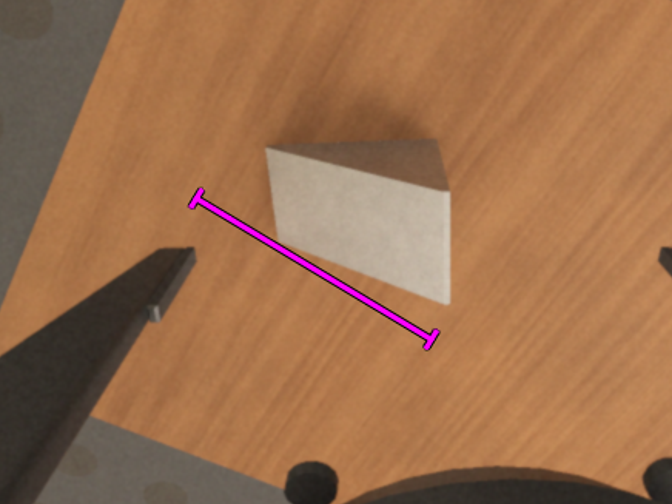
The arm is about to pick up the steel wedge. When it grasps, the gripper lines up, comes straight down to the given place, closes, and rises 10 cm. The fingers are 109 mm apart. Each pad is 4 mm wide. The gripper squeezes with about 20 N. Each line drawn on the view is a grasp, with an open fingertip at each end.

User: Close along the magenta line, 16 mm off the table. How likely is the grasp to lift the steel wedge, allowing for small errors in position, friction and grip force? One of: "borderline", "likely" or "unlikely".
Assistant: unlikely
